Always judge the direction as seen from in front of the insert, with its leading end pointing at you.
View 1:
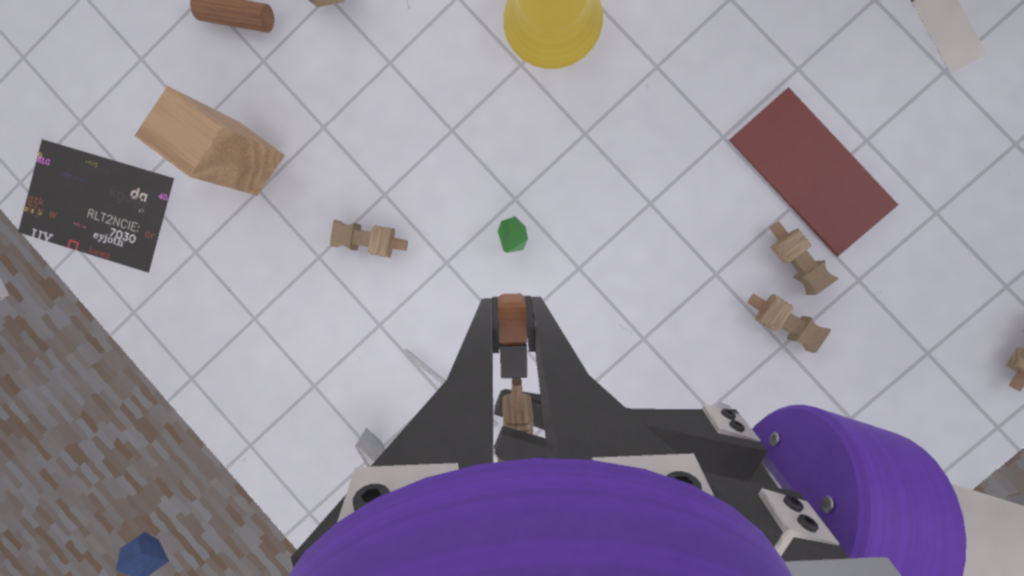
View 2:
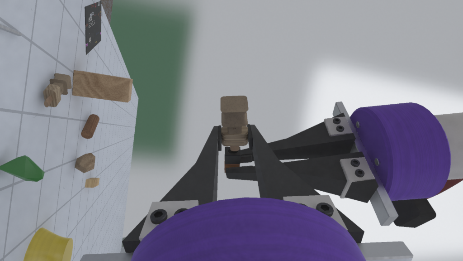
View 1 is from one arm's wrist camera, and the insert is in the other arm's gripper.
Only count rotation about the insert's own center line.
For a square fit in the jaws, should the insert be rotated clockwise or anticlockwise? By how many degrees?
0°
